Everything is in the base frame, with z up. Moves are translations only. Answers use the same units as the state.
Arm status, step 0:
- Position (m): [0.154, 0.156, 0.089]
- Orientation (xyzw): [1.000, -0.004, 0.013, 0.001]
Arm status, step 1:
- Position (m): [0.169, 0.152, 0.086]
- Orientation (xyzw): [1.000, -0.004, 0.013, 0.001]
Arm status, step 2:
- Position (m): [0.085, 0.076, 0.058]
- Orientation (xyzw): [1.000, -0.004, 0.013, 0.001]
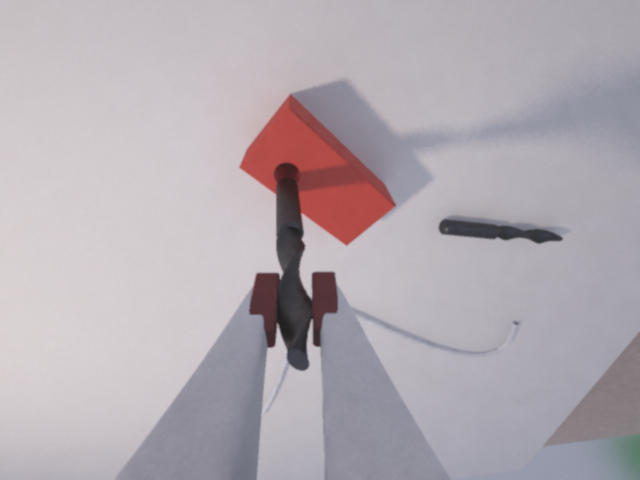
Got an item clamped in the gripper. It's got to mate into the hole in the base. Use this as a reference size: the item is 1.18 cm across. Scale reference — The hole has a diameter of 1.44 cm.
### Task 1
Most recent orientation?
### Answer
[1.000, -0.004, 0.013, 0.001]
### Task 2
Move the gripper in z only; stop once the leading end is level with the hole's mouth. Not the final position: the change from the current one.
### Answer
[0.000, 0.000, -0.003]
